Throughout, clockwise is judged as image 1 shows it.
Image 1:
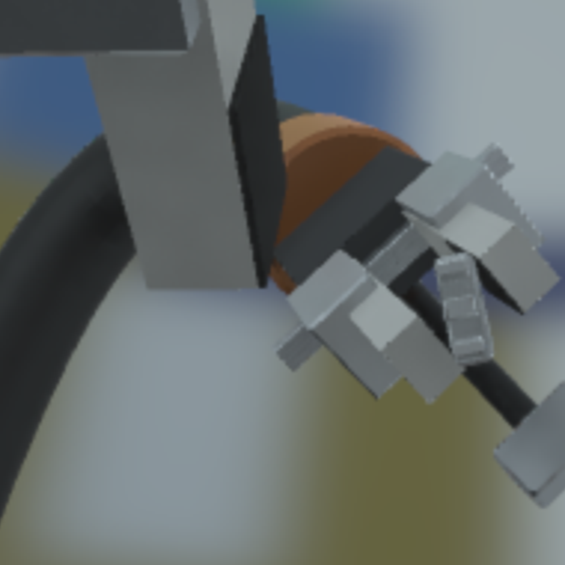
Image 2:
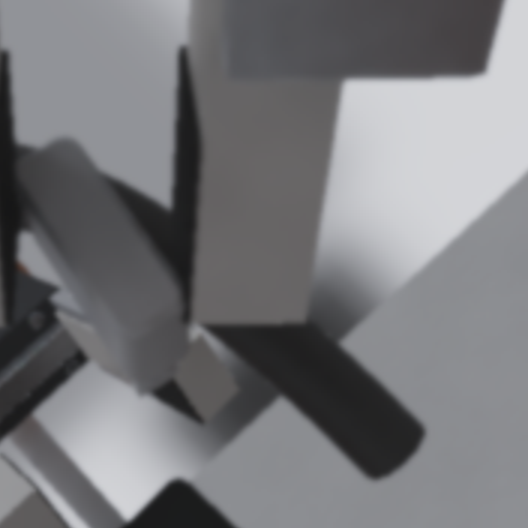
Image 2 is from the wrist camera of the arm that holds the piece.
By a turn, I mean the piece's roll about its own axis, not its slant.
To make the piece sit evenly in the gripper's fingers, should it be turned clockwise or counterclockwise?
Counterclockwise
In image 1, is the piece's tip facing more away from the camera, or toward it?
Toward
